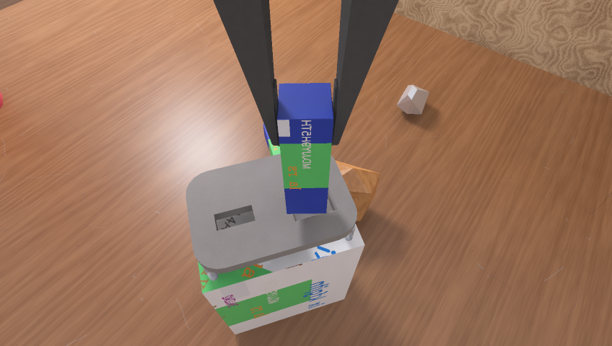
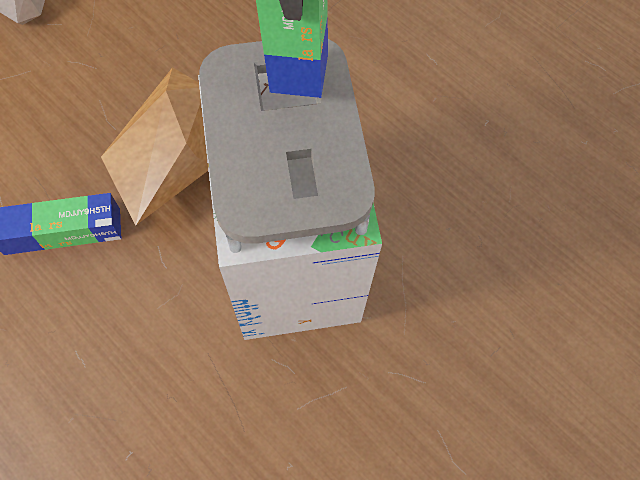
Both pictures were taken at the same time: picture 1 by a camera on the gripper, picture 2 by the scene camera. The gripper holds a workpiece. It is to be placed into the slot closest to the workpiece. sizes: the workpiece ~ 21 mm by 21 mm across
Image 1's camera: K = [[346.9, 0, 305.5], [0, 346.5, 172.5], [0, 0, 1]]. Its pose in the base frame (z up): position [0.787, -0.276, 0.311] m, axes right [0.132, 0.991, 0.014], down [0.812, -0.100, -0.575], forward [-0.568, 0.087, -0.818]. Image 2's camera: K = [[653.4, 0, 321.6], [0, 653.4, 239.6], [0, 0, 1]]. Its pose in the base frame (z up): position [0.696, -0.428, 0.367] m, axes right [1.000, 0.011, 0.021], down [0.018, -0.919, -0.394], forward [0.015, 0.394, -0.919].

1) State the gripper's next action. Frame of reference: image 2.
Tilt the workpiece's top 2 degrees to the right, pivoting on its tip. Turn it 17 degrees anticlockwise, as seen from its top. Move the workpiece 5.2 mm to the left and 3.3 mm away from the viewer. Then slide it straight in.

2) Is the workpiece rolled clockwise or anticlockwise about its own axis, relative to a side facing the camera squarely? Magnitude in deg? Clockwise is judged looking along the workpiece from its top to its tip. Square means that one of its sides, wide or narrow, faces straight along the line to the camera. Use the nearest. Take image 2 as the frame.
clockwise, 12 degrees

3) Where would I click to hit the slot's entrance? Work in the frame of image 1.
[310, 197]

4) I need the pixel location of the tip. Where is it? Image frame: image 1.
[306, 197]

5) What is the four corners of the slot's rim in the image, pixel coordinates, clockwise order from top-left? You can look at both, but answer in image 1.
[285, 186], [322, 177], [335, 209], [296, 219]

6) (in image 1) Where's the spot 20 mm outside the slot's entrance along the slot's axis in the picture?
[310, 178]

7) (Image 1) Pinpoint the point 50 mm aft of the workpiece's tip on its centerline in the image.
[305, 134]

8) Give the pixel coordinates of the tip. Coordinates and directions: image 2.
[299, 74]

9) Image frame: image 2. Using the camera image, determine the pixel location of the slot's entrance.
[286, 82]

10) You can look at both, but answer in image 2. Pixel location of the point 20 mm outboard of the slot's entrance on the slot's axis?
[285, 51]

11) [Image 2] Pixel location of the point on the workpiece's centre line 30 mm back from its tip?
[295, 23]

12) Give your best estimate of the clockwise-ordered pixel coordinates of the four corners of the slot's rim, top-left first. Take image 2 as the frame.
[256, 63], [309, 57], [318, 101], [263, 108]

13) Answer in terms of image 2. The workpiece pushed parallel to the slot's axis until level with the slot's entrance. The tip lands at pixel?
[299, 88]

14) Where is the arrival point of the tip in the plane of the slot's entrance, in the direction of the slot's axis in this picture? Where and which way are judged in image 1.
[306, 206]
